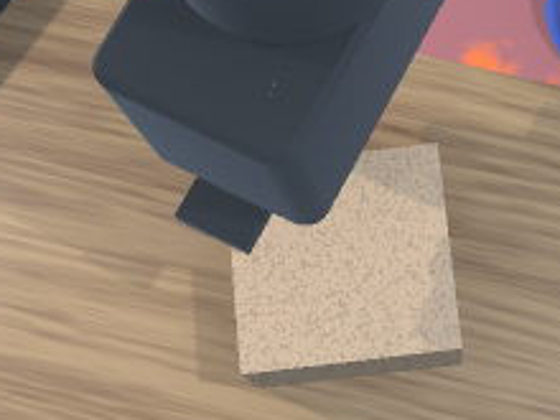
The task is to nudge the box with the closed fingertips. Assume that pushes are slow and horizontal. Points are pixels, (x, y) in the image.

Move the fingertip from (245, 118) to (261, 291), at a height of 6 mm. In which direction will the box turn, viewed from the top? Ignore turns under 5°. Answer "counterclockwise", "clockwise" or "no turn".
counterclockwise
